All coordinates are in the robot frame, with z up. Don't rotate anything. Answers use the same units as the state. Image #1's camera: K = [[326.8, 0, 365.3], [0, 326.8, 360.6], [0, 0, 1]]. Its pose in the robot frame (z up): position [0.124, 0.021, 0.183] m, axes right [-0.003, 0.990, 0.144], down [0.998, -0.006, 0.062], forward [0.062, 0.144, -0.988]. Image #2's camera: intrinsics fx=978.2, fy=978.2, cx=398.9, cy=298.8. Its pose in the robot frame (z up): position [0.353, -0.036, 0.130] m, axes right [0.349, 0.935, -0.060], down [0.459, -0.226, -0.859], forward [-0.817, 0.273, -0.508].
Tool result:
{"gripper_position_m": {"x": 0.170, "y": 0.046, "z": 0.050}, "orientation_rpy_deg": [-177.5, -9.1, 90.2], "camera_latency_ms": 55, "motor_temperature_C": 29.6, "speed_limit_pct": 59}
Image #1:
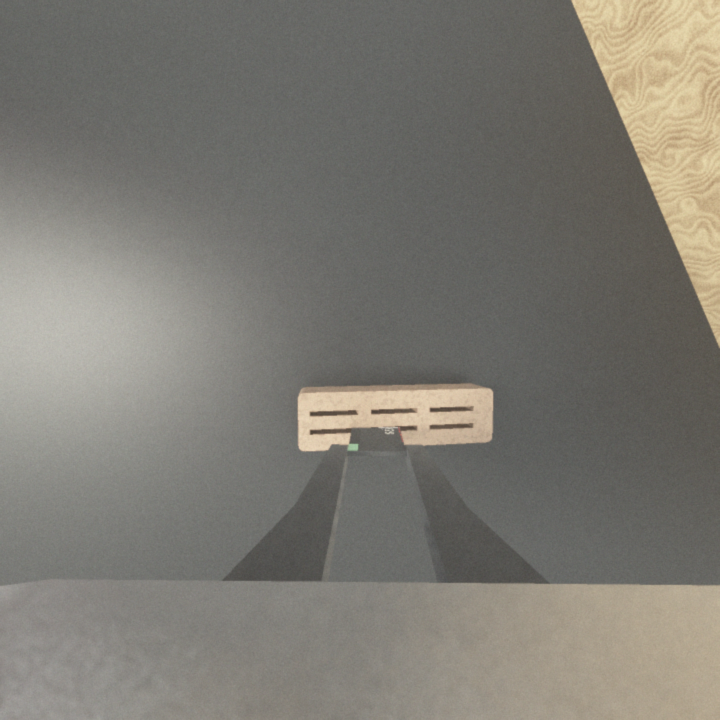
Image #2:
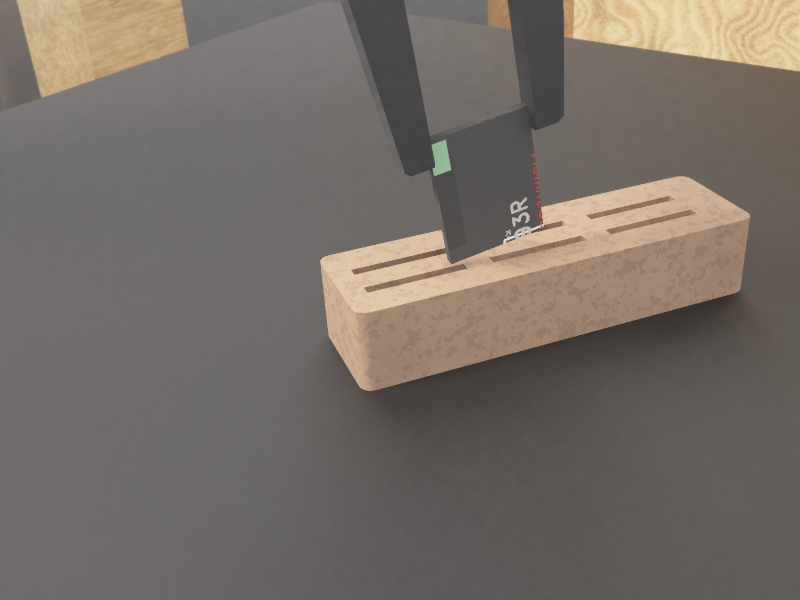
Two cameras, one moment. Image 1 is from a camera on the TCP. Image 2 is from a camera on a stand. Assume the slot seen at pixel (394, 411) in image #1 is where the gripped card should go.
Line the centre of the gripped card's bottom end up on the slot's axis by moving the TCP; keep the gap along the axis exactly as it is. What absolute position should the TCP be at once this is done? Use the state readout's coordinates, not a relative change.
{"x": 0.162, "y": 0.056, "z": 0.050}
